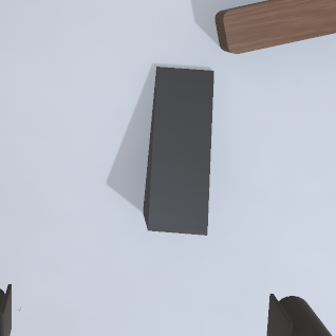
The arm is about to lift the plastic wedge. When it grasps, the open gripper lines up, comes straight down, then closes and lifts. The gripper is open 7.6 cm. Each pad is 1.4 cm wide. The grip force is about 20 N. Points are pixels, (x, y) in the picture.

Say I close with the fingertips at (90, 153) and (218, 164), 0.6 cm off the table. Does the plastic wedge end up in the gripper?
Yes.
